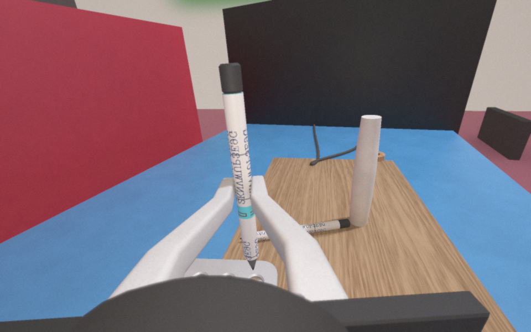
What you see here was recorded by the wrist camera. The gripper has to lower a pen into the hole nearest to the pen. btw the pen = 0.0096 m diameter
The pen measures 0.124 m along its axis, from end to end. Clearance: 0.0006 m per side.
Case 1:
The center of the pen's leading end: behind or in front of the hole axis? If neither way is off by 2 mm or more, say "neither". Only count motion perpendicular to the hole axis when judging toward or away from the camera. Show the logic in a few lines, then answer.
Leading end at (253, 269), hole at (254, 281)
Gap along the axis ≈ 11.0 mm
Pushed straight in, it lands at (254, 281)
Its miss has a component of 0.4 px away from the viewer
Scale that way ≈ 1.26 px/mm
Offset = 0.4 / 1.26 = 0.3 mm
=> neither

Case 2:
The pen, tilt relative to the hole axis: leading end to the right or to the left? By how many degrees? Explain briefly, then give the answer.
Leading end at (253, 269)
50 mm back along its center line: (245, 205)
If it were straight, that would be at (245, 205)
The difference has a component of 0.0 px to the left
At about 1.76 px/mm, that's 0.0 / 1.76 = 0.0 mm
Its top leans asin(0.0 / 50) = 0° that way
=> 0°

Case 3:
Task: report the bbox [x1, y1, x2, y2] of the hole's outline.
[246, 275, 262, 288]

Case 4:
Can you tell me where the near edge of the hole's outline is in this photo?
(255, 288)

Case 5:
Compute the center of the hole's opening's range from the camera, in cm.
17.3 cm

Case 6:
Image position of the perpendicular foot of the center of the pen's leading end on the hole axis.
(253, 269)
